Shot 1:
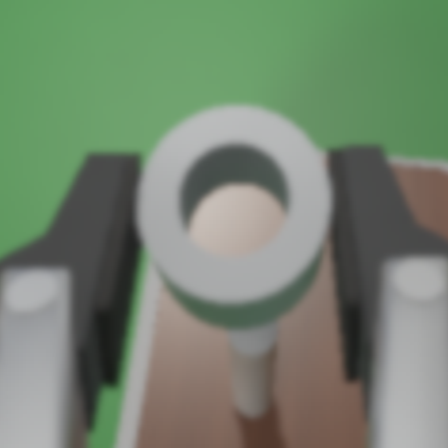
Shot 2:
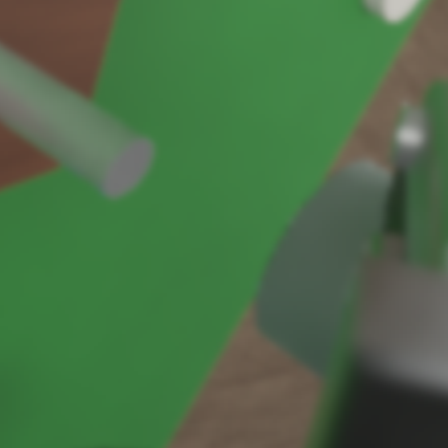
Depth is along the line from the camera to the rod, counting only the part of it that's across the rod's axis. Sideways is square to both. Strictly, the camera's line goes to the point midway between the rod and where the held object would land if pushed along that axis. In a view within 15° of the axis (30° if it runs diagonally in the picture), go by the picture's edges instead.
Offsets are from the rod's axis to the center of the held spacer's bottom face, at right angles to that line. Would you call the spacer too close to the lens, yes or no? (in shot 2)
No

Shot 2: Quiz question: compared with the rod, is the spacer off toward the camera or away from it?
Away from it

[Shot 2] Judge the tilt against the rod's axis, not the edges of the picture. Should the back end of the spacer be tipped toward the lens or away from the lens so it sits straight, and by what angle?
Away from the lens, 3.1°

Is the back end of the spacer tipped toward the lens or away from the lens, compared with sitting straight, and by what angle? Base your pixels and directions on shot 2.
Toward the lens, 3.1°

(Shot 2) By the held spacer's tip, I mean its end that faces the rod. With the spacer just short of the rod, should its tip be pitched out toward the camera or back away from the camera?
Out toward the camera

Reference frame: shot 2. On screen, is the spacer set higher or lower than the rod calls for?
higher
